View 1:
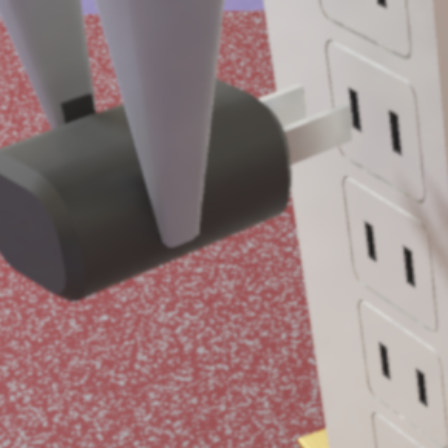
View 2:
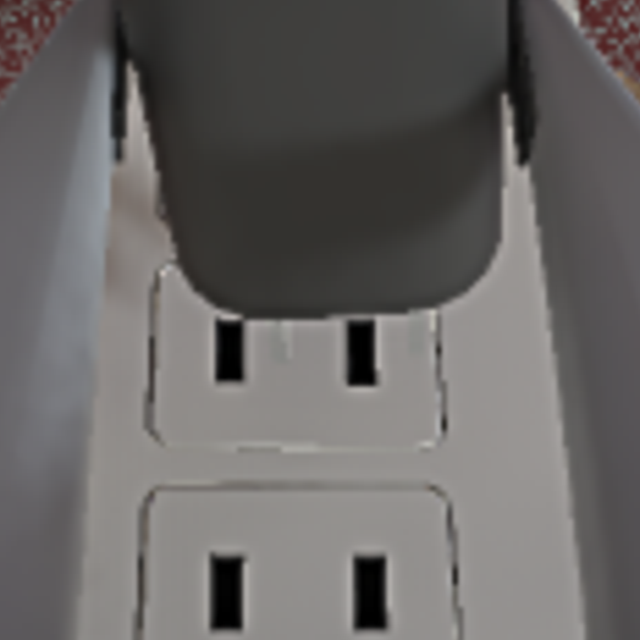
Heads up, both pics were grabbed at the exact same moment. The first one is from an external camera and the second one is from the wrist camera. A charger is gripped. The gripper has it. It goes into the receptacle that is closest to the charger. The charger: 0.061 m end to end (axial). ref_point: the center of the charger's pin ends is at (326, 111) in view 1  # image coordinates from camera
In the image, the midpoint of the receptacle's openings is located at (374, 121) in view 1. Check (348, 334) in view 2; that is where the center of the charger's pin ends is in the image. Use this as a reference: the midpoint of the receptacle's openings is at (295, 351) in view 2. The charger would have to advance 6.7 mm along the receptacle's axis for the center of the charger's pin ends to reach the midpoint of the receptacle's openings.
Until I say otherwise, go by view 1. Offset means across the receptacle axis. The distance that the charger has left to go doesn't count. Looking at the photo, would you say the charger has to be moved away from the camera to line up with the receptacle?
No
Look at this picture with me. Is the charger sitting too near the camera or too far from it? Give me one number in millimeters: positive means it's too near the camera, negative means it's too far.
-2.9 mm
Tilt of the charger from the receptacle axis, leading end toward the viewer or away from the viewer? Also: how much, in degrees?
away, 6.9°
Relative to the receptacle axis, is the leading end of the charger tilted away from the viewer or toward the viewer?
away
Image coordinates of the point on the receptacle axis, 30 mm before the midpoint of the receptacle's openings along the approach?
(226, 177)
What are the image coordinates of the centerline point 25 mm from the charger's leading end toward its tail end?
(210, 157)
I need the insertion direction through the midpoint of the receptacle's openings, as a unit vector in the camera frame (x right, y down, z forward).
[0.81, -0.41, 0.42]
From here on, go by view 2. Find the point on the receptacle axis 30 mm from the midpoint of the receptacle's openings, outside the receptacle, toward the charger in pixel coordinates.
(309, 147)
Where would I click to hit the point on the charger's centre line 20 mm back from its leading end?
(336, 204)
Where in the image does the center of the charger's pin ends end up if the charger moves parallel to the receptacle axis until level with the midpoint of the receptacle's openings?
(343, 373)
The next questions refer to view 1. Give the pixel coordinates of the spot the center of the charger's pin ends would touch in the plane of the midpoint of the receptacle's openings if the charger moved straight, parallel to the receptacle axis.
(358, 99)
